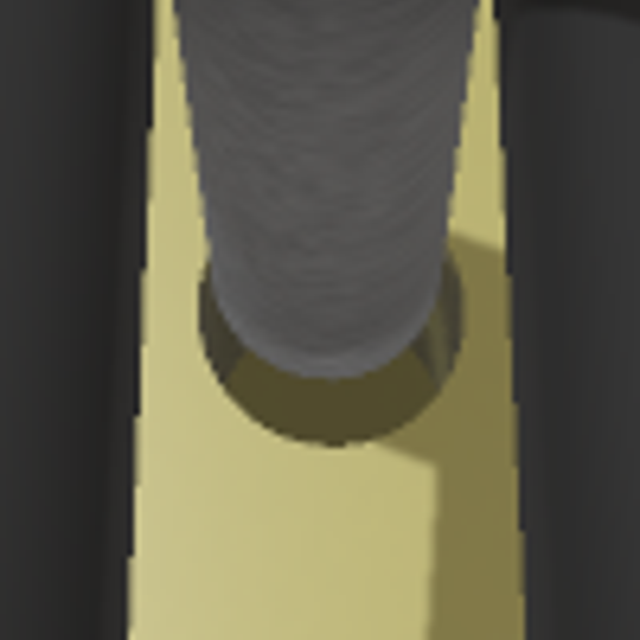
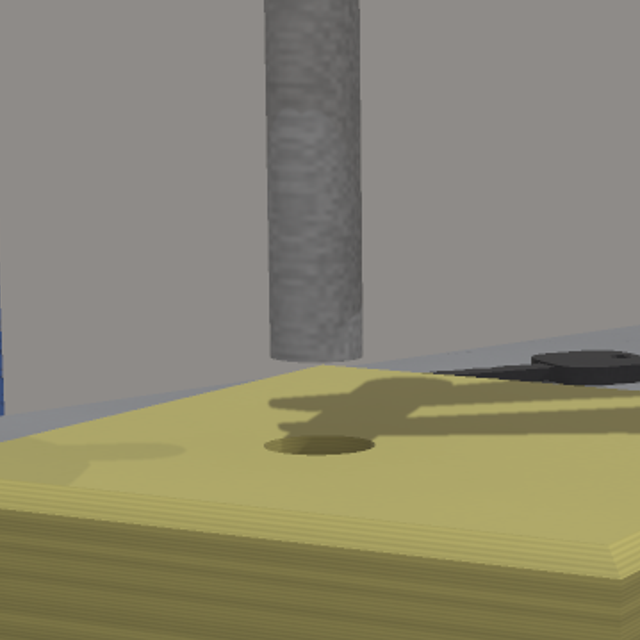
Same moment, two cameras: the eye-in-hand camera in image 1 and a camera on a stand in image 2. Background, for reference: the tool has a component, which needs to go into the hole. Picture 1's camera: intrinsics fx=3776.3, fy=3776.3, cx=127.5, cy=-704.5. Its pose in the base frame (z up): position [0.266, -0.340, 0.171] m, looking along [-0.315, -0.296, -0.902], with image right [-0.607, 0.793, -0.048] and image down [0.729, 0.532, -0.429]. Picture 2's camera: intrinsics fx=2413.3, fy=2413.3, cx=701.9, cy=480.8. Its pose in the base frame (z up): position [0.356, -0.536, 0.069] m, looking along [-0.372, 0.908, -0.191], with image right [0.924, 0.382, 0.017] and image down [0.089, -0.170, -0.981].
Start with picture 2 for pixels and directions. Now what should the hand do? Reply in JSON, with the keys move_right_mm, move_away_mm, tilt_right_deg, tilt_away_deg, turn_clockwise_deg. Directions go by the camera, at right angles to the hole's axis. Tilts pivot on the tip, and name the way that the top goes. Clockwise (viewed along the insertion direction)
{"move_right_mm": 0.1, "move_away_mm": 0.2, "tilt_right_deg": 0, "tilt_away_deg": 0, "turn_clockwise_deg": 0}
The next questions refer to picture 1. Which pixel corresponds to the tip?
(325, 260)
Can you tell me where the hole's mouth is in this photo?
(331, 308)
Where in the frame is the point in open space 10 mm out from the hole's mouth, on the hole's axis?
(331, 253)
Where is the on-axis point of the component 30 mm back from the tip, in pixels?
(325, 43)
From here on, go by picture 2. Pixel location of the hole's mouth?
(319, 445)
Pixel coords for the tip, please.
(316, 356)
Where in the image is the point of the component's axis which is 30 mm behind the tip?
(312, 6)
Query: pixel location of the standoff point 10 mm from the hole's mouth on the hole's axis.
(318, 332)
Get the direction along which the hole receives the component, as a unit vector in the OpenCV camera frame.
[-0.02, 0.98, 0.19]
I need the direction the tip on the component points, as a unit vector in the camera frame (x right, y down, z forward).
[-0.02, 0.98, 0.19]
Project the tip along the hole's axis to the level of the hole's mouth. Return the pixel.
(317, 445)
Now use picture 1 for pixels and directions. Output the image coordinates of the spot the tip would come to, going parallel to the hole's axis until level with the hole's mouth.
(326, 303)
